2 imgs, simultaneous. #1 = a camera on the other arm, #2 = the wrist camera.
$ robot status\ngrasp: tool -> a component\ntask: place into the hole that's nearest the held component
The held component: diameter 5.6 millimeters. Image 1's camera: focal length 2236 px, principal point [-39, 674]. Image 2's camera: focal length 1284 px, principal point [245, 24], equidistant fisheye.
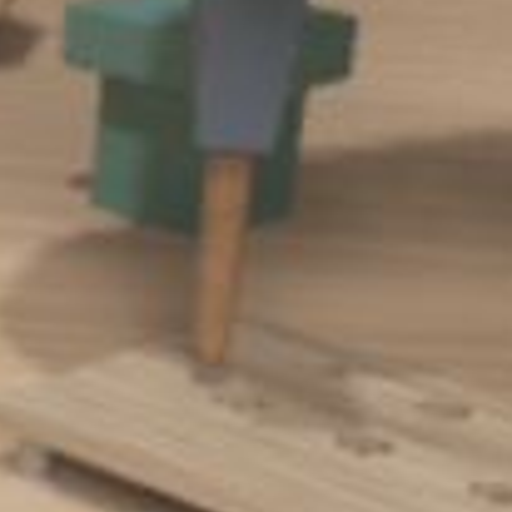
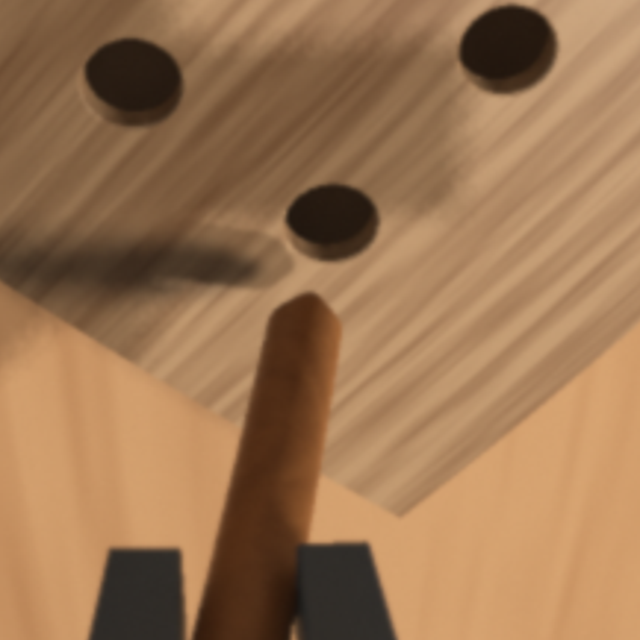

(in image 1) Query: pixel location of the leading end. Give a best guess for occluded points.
[208, 362]

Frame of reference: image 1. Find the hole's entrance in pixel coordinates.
[239, 399]

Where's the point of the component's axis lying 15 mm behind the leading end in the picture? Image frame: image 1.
[220, 246]

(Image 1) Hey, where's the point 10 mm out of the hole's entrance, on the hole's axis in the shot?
[248, 326]

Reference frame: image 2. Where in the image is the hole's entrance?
[330, 224]

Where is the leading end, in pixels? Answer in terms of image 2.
[310, 302]

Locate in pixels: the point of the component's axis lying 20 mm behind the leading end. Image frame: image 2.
[272, 490]

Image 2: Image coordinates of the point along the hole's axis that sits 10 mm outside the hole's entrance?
[341, 304]

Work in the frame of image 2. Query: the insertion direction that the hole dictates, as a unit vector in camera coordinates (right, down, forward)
[-0.02, -0.43, 0.90]

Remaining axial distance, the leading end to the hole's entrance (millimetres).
4.1 mm

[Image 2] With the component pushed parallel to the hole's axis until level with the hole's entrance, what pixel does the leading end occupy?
[306, 270]

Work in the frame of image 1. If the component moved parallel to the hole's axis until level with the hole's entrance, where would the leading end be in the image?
[205, 392]

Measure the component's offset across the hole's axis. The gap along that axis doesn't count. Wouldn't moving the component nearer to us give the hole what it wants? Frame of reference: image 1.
Yes

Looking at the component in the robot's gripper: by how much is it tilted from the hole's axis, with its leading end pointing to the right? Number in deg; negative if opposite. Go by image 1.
1

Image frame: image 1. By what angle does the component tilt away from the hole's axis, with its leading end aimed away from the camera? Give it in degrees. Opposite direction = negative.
-10

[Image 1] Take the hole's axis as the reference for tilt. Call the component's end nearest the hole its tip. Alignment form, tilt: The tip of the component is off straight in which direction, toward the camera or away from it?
The tip is off straight by 10° toward the camera.
